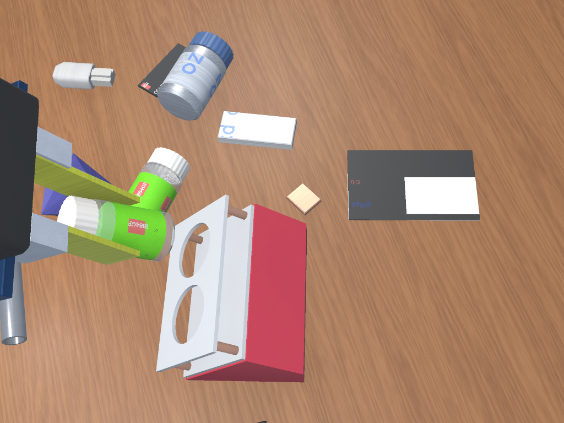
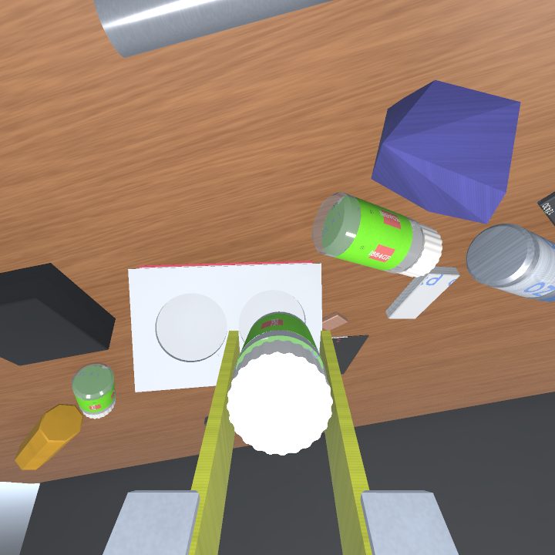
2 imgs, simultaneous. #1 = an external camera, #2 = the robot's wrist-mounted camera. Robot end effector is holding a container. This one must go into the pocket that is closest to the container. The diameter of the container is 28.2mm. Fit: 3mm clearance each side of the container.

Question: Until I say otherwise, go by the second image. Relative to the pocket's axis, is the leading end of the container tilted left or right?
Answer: right
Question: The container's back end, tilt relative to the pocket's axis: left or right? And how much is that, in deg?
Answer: left, 8°
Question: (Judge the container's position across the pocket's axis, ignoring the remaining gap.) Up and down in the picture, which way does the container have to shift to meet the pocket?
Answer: Up
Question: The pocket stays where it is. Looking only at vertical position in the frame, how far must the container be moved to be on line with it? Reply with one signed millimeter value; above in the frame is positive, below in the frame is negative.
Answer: +3.8 mm
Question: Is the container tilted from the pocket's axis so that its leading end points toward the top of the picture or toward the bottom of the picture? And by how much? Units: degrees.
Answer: 0°
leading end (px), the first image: [164, 237]
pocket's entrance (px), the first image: [194, 250]
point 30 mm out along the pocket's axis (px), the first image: [149, 235]
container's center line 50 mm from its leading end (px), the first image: [80, 223]
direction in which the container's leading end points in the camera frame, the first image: [0.78, 0.17, 0.61]
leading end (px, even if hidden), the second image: [279, 342]
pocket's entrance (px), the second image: [272, 323]
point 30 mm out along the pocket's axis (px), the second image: [282, 338]
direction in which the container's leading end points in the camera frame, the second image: [0.01, -0.06, 1.00]
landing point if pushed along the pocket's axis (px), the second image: [273, 330]
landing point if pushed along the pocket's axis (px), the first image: [197, 248]
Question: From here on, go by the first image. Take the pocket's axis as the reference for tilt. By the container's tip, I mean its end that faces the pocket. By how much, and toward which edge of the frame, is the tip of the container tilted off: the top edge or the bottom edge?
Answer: 8° toward the top edge
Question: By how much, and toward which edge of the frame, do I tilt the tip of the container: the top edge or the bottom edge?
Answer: 8° toward the bottom edge
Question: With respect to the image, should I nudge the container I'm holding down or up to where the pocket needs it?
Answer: down
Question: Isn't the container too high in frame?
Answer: Yes
